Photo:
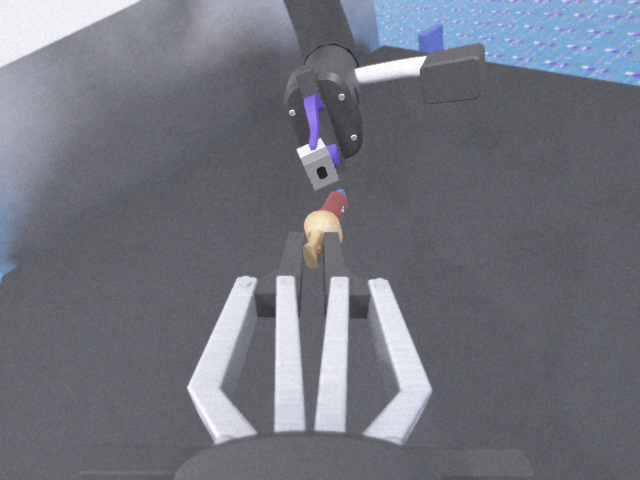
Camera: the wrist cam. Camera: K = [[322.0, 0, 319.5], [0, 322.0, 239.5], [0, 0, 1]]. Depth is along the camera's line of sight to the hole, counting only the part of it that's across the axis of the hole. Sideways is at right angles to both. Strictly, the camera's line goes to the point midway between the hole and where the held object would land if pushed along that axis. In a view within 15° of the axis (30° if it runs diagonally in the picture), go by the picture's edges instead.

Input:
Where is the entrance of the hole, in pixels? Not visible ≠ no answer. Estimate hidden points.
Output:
(322, 173)
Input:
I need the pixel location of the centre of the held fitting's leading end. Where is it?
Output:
(342, 194)
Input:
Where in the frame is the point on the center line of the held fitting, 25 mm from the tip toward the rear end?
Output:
(330, 216)
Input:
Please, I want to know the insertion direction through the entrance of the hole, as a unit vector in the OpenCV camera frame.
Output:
[-0.23, -0.64, 0.73]
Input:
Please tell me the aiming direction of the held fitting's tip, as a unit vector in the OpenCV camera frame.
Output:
[0.29, -0.58, 0.76]
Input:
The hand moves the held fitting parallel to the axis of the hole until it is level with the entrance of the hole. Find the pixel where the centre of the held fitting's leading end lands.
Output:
(329, 171)
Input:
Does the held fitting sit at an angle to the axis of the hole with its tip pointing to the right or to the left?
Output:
right
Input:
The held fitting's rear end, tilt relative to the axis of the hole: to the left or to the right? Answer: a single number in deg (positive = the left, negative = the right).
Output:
26
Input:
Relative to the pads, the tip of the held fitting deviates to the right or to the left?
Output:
right
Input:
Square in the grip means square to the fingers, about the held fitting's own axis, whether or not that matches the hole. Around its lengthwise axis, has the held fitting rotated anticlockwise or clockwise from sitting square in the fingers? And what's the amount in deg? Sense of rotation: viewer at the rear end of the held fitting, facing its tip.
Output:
17 degrees anticlockwise
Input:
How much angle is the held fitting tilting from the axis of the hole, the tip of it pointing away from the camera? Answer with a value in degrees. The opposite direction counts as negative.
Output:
17
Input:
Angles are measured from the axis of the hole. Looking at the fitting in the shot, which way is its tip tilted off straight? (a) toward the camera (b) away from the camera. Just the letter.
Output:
b
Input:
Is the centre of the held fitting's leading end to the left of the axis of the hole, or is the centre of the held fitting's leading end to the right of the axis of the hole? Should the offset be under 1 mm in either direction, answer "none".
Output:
right
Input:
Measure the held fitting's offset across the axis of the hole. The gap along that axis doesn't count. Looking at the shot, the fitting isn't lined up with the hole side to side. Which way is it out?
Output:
Right
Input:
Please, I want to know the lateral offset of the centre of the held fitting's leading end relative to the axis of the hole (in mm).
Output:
5.2
